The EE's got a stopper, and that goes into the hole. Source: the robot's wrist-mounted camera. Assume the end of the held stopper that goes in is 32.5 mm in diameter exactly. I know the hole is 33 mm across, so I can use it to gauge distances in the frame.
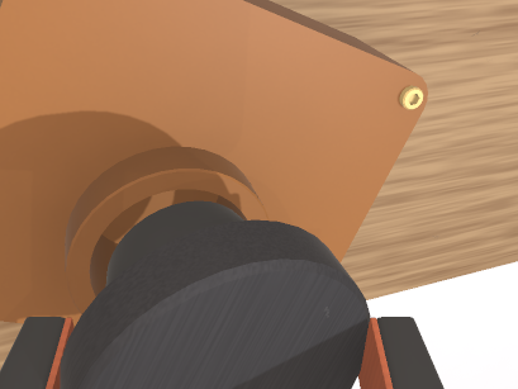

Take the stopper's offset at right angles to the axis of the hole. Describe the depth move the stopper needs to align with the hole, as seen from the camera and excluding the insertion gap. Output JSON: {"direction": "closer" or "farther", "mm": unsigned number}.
{"direction": "farther", "mm": 6.8}

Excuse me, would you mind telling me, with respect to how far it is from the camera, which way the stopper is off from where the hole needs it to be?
Too near the camera

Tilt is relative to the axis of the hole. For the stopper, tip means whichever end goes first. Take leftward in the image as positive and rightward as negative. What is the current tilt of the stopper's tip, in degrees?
4°

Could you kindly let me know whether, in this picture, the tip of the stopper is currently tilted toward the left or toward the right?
The tip is tilted toward the left.

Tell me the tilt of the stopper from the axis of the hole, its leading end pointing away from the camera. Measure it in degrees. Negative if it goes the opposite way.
-5

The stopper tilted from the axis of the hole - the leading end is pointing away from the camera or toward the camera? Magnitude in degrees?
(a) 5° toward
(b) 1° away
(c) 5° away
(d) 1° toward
a

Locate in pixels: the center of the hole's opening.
(175, 261)

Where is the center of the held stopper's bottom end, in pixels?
(181, 262)

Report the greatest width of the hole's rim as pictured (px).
169 px

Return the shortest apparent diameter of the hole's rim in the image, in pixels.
130 px

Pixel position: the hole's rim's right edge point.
(252, 233)

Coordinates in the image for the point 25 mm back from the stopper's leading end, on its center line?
(229, 378)

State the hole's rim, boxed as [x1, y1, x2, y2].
[89, 189, 253, 326]

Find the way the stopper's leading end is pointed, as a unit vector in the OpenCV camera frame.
[-0.39, -0.40, 0.83]

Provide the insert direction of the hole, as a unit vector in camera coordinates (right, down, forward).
[-0.32, -0.35, 0.88]

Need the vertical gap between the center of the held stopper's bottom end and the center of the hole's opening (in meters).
0.0091 m

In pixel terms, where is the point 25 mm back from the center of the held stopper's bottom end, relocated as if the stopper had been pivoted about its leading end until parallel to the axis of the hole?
(216, 375)

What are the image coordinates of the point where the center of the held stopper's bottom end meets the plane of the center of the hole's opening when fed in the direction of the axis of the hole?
(172, 232)
